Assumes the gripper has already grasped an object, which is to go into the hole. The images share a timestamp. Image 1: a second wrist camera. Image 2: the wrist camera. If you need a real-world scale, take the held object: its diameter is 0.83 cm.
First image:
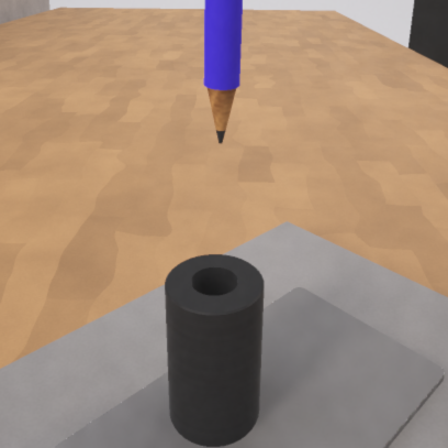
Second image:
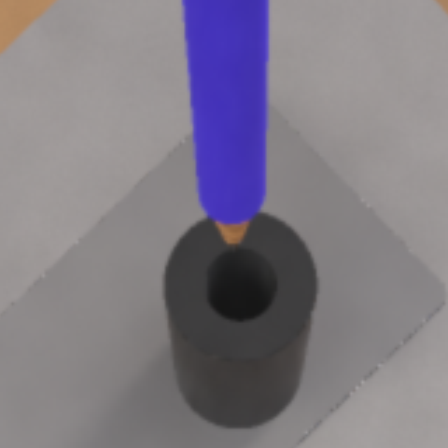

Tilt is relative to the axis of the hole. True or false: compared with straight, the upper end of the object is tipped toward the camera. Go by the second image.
False

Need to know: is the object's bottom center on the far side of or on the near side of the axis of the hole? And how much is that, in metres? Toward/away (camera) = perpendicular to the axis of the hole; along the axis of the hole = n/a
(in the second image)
0.008 m to the near side

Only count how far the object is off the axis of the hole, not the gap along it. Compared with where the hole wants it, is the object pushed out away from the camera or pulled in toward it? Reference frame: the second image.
Pulled in

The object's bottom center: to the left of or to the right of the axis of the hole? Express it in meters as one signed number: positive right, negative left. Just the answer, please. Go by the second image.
-0.001

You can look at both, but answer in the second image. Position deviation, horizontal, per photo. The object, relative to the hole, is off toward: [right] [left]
Left
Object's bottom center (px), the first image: (220, 143)
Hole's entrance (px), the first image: (214, 280)
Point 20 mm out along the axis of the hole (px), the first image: (214, 209)
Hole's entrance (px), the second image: (240, 284)
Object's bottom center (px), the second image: (233, 248)
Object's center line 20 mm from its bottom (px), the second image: (231, 169)
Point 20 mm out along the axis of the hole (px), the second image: (241, 233)
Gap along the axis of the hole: 0.034 m
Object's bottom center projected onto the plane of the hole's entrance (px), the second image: (232, 333)
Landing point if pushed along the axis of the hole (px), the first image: (220, 263)
